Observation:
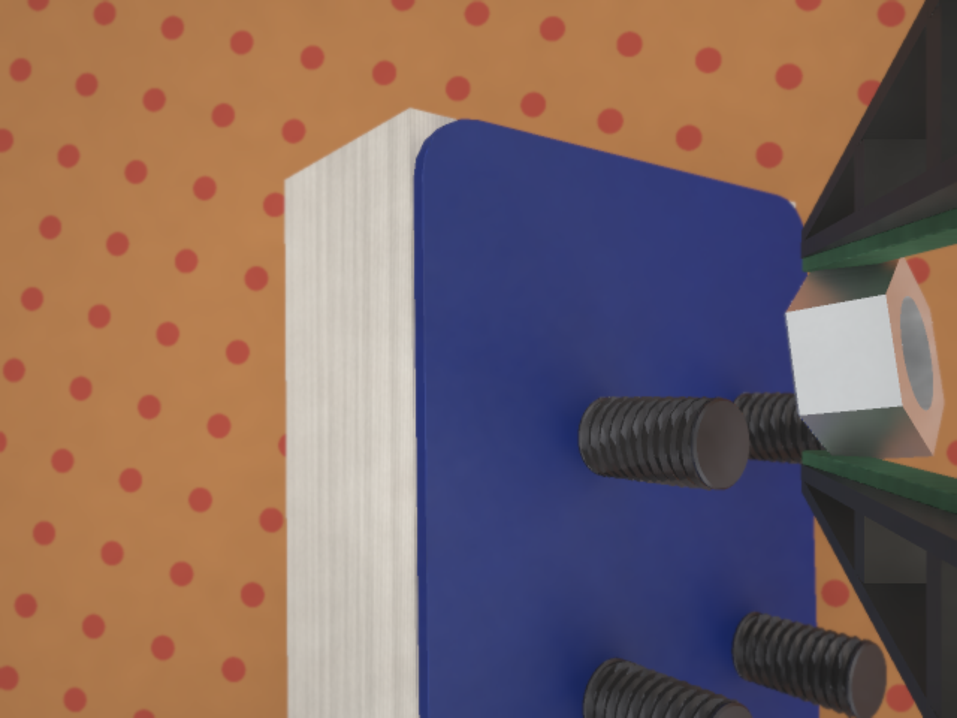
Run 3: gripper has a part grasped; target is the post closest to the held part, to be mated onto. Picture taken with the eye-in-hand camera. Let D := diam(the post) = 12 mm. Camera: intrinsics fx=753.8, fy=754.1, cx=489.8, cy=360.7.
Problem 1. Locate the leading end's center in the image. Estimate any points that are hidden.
[820, 365]
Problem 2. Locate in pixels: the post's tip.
[724, 444]
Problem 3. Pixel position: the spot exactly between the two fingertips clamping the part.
[823, 361]
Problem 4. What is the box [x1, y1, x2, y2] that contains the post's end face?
[695, 398, 750, 490]
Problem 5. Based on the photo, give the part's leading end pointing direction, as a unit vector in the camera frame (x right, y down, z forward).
[-0.74, 0.14, 0.65]
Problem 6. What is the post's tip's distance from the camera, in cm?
9.9 cm
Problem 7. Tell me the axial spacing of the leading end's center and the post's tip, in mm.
11.0
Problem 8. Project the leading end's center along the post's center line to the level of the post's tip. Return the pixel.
[738, 368]
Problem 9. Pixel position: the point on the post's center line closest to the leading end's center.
[806, 449]
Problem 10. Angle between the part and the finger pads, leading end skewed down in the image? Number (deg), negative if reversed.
8
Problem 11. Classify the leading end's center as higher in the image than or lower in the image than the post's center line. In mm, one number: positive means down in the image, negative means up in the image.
-9.6
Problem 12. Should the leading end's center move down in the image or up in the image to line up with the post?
down
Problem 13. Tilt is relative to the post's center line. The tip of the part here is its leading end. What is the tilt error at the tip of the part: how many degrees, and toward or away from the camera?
11° toward the camera
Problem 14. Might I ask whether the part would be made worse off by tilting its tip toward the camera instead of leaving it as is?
Yes
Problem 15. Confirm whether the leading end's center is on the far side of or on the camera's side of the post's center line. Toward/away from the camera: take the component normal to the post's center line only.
far side
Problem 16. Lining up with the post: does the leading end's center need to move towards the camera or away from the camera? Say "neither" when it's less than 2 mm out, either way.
towards
